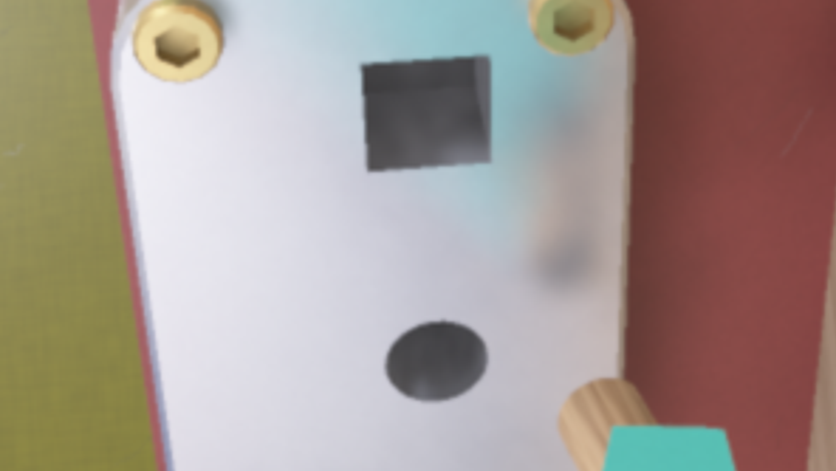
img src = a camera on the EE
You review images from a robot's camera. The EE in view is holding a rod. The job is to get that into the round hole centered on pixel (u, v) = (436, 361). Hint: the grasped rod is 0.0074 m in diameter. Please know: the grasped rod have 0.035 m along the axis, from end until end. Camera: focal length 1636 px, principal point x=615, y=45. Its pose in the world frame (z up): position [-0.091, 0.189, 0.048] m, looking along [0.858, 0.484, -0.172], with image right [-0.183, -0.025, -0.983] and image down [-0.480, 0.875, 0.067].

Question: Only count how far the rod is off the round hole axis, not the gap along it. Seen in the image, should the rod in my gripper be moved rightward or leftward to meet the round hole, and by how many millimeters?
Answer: Leftward, 12.5 mm
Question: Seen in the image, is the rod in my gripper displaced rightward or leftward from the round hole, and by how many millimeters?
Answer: Rightward, 12.5 mm
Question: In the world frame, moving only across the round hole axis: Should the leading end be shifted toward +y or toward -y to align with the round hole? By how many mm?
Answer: +y, 1.3 mm
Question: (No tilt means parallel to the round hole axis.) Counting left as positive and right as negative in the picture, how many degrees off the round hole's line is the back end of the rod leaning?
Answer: -10°
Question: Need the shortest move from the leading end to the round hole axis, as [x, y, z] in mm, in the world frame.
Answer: [0.0, 1.3, 12.5]
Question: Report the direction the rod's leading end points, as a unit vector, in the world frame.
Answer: [0.98, 0.09, 0.15]
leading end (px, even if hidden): x=595, y=408
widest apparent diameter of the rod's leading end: 64 px
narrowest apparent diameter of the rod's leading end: 49 px
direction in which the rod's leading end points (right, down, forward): [-0.33, -0.38, 0.86]
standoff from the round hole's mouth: 9.5 mm
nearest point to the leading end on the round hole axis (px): x=447, y=436
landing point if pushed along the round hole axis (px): x=577, y=336
